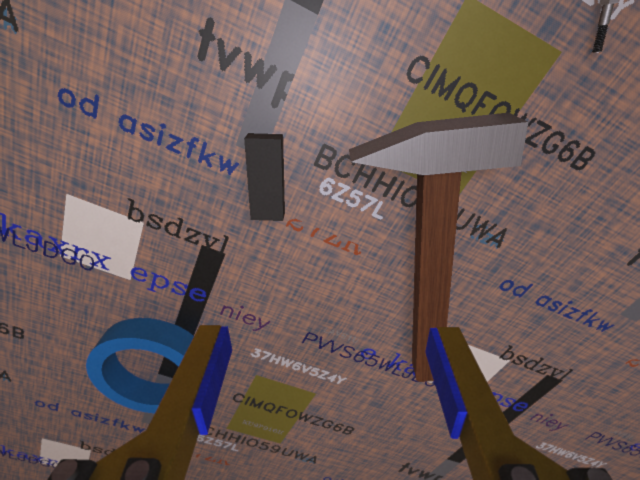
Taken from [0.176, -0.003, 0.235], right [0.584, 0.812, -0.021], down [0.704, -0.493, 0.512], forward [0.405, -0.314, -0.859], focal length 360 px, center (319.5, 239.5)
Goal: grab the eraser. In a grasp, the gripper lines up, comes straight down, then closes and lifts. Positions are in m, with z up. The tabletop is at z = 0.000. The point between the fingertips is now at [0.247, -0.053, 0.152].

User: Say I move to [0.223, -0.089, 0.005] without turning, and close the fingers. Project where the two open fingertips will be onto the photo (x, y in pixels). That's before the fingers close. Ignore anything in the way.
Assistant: [217, 177] and [310, 177]

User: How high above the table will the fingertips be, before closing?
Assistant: 0.005 m

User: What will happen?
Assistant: It's held firmly, and lifts cleanly.
